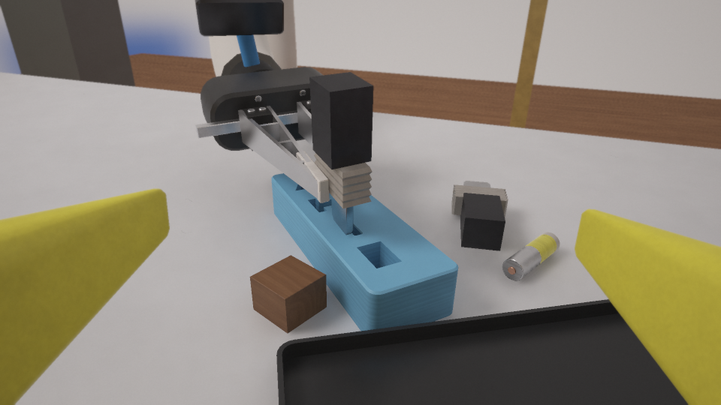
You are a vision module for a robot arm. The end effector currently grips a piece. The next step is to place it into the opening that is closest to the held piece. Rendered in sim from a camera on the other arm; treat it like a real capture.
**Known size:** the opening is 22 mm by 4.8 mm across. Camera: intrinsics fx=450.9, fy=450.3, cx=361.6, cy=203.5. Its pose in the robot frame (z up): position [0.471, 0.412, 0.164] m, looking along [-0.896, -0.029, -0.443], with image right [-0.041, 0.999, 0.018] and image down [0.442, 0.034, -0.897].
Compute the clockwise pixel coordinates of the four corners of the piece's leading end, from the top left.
[333, 219], [339, 217], [351, 233], [345, 235]
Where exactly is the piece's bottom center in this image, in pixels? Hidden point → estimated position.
[342, 226]
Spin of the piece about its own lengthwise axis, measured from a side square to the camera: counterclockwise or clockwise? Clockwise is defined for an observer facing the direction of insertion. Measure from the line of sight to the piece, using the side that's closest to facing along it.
counterclockwise
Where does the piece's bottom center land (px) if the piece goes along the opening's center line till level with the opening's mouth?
[342, 227]
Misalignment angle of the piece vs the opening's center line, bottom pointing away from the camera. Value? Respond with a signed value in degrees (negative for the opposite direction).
6
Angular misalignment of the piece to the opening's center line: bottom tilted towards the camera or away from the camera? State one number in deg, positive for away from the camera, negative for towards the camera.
6
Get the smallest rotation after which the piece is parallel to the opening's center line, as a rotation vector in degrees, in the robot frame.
[0, -6, 0]
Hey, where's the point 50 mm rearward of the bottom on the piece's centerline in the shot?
[341, 150]
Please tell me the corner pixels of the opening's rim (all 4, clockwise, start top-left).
[339, 219], [346, 217], [362, 233], [354, 235]
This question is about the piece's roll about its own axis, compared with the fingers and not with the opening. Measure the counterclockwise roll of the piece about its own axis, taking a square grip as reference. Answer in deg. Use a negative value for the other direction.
1
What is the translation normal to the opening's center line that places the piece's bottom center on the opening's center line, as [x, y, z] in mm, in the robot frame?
[-2.4, 4.7, 0.0]
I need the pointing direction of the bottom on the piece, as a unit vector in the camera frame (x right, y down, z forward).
[-0.01, 0.85, 0.53]
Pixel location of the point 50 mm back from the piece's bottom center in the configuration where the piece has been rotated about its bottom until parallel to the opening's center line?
[342, 147]
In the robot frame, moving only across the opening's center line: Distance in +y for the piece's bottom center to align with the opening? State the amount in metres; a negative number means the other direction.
0.0047
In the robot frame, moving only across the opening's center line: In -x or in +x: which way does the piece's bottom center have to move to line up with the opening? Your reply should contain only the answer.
-x
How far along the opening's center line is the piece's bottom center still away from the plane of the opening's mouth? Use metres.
0.0010 m
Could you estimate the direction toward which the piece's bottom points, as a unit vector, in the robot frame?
[-0.10, 0.00, -1.00]
